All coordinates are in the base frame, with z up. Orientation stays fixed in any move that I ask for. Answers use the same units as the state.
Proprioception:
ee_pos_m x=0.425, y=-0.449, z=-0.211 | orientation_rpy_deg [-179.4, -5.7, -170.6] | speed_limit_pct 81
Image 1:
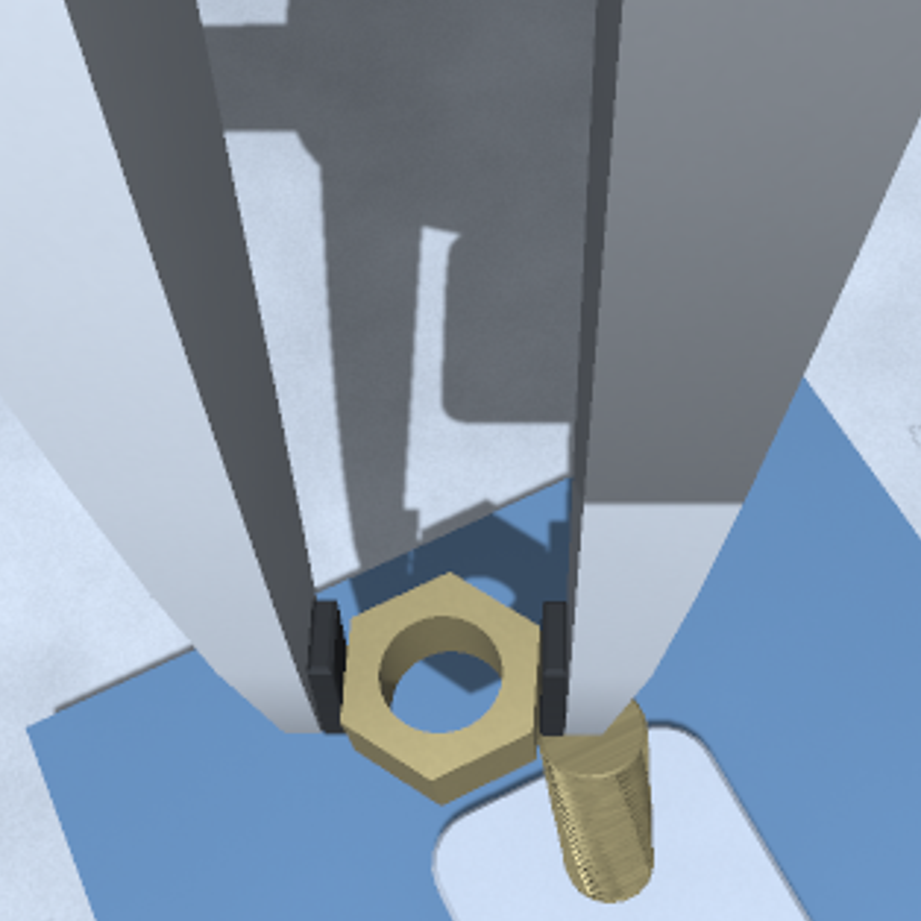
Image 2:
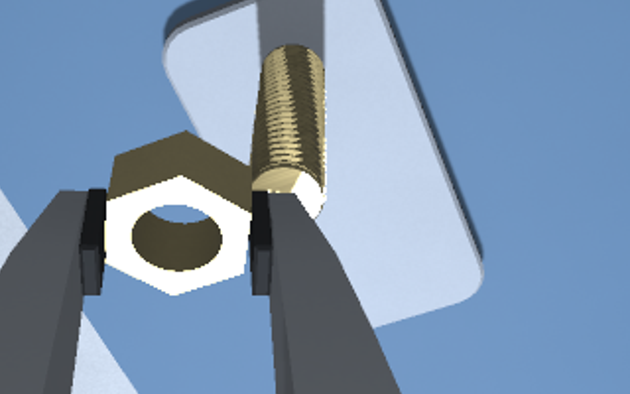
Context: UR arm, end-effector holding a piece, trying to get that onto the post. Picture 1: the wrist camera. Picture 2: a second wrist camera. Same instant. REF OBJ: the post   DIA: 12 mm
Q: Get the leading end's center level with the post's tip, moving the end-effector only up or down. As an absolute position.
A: x=0.425, y=-0.449, z=-0.214
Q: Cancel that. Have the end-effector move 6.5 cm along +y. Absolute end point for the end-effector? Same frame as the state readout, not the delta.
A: x=0.425, y=-0.384, z=-0.211
